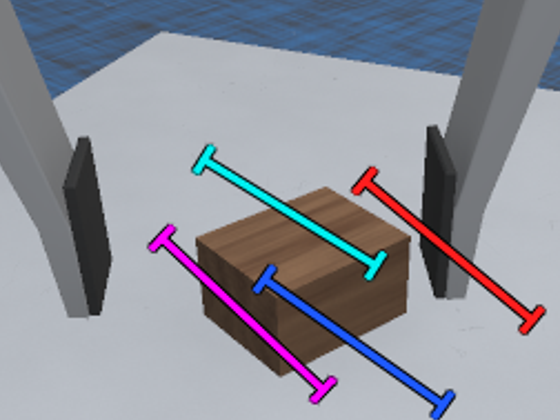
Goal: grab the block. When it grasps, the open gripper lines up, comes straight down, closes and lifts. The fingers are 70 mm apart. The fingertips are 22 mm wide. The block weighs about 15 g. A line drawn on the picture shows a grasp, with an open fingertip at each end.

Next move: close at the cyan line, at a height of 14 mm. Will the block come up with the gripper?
No
